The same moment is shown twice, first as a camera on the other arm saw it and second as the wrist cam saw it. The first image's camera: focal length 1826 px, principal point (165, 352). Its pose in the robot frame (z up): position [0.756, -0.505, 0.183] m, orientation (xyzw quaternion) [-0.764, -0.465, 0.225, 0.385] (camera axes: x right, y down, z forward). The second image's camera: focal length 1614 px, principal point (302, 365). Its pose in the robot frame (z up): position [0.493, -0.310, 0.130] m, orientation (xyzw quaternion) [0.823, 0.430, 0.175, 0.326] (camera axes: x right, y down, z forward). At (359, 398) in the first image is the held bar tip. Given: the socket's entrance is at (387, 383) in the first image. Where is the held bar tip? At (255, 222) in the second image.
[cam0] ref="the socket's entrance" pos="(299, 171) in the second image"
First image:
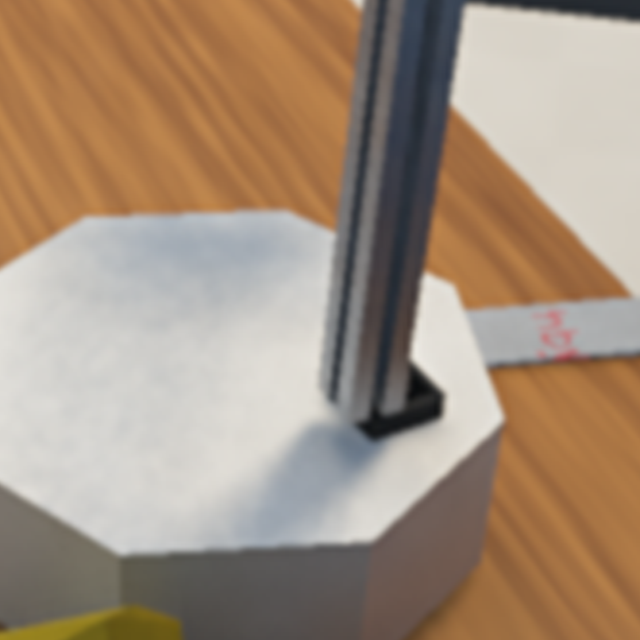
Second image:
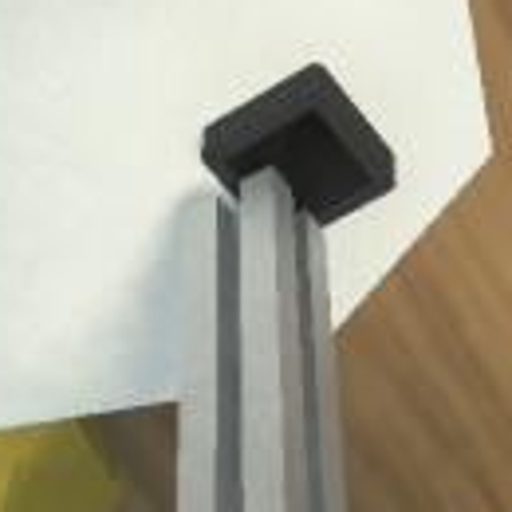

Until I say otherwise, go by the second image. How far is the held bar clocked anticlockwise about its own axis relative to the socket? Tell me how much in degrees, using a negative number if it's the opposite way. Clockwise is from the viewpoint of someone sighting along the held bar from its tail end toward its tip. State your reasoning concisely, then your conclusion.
Across its tip, its midline runs from (213, 244) to (299, 200)
Matched to the socket, that would run from (215, 246) to (297, 198)
So it's rolled about 3° clockwise
Answer: -3

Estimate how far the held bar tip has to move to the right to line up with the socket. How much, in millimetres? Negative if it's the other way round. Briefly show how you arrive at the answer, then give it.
Tip at (255, 222), socket at (299, 171)
Gap along the axis ≈ 0.9 mm
Pushed straight in, it lands at (255, 216)
Its miss has a component of 43.4 px to the left
Scale that way ≈ 10.23 px/mm
Offset = 43.4 / 10.23 = 4.2 mm
Answer: 4.2

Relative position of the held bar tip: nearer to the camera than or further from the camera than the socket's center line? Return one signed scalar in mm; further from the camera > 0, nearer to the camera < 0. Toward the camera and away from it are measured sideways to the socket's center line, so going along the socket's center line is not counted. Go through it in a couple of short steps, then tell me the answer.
The second image: tip at (255, 222), socket at (299, 171)
The first image: tip at (359, 398), socket at (387, 383)
Let g be the gap along the axis, d the offset away from the second image's camera, and s the offset to the right in the second image
s ≈ -4.2 mm
In the second image it looks 4.9 mm out along the axis: 0.6 g + 0.8 d + 0.02 s = 4.9
In the first image it looks -2.8 mm out along the axis: 0.79 g - 0.61 d + 0.02 s = -2.8
Solving: g = 0.9 mm, d = 5.6 mm
Answer: 5.6

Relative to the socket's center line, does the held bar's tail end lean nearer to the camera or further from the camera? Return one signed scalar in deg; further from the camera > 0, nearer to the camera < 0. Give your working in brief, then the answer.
If it were straight, the held bar would be seen about 38° from end-on
It's seen about 37° from end-on
Its tail end leans 38 - 37 = 1° nearer to the camera, so its tip points further from the camera
Answer: -1
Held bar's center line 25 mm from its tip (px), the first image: (377, 266)
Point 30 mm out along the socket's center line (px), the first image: (405, 225)
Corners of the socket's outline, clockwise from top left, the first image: (341, 374), (396, 357), (433, 393), (377, 411)
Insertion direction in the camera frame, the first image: [-0.02, 0.80, 0.60]
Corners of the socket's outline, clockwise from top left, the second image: (222, 160), (313, 107), (375, 182), (286, 231)
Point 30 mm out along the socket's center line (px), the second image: (301, 387)
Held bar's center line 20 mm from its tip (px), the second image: (259, 358)
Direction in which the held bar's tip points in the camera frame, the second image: [-0.04, -0.68, 0.74]
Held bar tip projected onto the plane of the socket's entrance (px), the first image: (359, 402)
